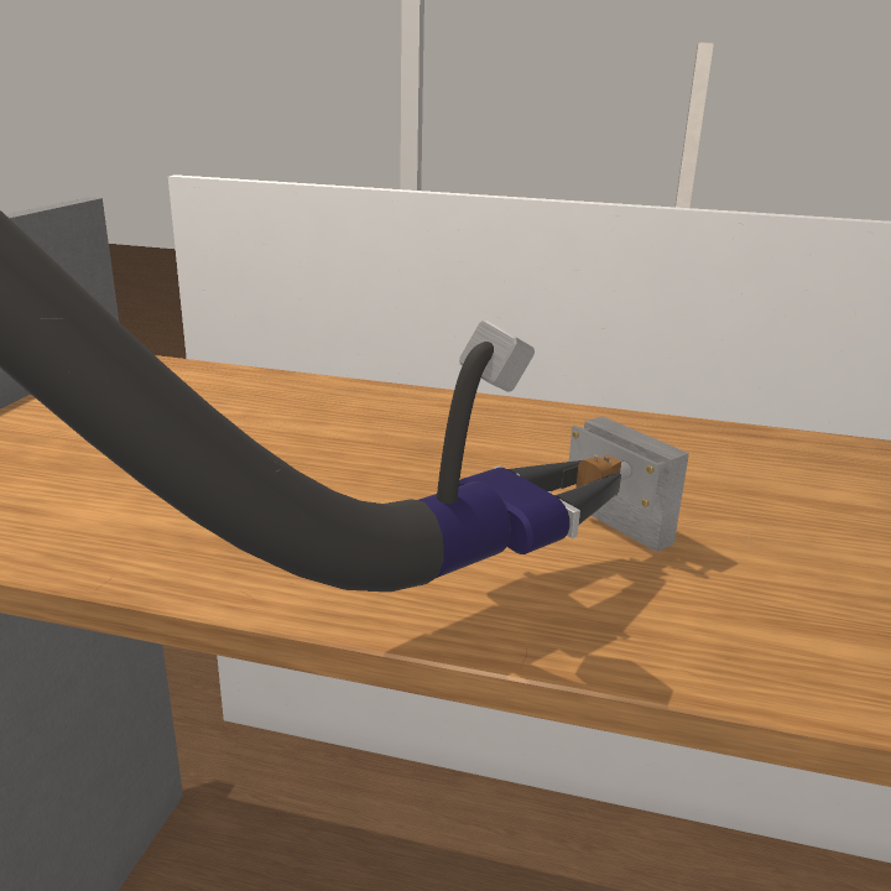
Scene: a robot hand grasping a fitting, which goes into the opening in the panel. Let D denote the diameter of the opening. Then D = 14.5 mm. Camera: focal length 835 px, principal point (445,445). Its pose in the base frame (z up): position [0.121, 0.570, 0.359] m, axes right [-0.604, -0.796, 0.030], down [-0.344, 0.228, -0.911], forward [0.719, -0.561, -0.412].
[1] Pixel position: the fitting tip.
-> (625,469)
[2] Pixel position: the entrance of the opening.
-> (625,469)
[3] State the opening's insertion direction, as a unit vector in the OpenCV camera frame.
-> [0.80, -0.23, 0.56]
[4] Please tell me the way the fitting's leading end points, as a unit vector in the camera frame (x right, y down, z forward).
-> [0.80, -0.22, 0.56]
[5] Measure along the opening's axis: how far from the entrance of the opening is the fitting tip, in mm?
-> 3 mm
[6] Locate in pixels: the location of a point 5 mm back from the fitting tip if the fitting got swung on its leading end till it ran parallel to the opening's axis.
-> (621,471)
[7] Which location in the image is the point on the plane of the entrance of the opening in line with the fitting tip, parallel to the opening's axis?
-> (627,469)
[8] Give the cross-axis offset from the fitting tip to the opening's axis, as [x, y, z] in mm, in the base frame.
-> [2.0, 0.0, -1.5]
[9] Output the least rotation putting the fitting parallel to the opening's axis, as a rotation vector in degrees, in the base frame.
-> [0, 0, 0]
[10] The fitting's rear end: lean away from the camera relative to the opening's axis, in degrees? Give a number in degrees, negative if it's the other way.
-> 0
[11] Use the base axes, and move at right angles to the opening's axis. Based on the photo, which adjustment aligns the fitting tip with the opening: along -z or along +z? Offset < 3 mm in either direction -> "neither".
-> neither
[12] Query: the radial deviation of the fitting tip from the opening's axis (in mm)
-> 3
